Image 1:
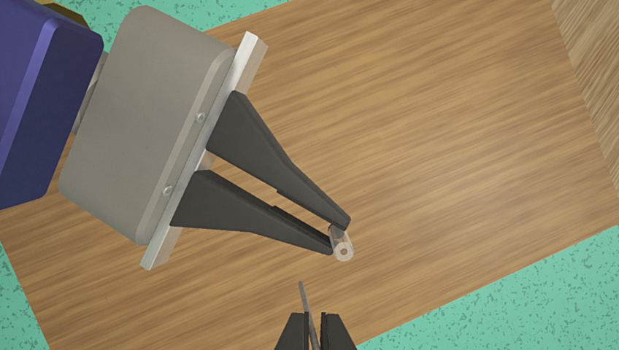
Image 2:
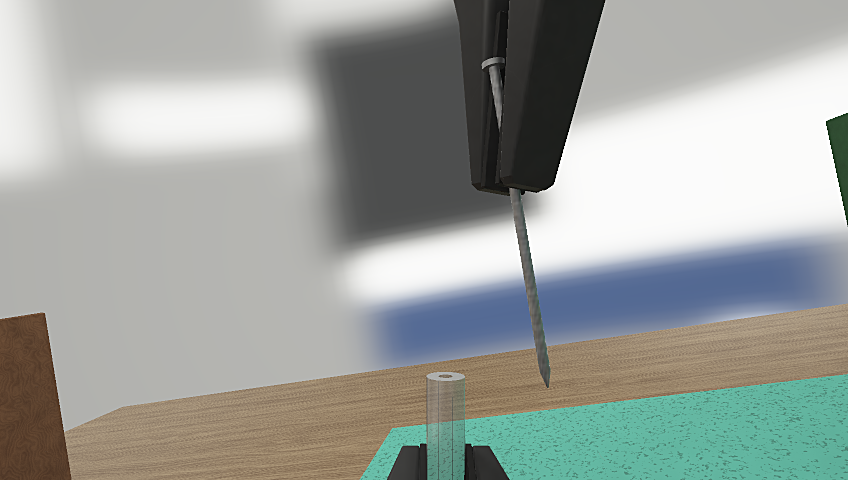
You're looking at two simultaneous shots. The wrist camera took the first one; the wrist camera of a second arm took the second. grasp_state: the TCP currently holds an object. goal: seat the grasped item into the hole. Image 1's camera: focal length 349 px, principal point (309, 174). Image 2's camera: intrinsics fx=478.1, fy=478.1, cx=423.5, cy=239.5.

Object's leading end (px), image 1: (300, 281)
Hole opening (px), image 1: (343, 251)
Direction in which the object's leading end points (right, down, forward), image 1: [-0.11, -0.04, 0.99]
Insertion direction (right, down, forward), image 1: [-0.05, -0.19, 0.98]
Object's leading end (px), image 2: (547, 387)
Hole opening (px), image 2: (445, 376)
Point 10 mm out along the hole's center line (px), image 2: (445, 323)
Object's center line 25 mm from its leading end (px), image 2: (523, 244)
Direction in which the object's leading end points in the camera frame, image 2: [0.16, 0.99, -0.04]
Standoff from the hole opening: 0.2 mm
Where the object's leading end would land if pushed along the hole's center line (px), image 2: (547, 388)
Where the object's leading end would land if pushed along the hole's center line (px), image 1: (300, 281)
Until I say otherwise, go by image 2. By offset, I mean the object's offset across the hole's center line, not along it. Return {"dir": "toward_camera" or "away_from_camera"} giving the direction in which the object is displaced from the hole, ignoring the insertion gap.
{"dir": "toward_camera"}
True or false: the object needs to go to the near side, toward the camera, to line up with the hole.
False
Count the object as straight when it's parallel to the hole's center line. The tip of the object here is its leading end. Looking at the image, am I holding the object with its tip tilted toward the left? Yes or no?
No
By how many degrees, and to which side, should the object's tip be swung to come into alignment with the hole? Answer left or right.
9 degrees, left
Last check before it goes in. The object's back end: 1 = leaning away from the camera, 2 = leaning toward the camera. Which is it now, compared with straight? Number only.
2
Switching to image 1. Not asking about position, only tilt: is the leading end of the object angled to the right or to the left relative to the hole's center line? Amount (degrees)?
5° left
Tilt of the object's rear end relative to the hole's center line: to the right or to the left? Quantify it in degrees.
5° right
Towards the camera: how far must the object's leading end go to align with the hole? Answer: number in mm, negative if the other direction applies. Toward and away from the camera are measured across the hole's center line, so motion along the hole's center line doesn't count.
8.2
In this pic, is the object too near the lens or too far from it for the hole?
Too far
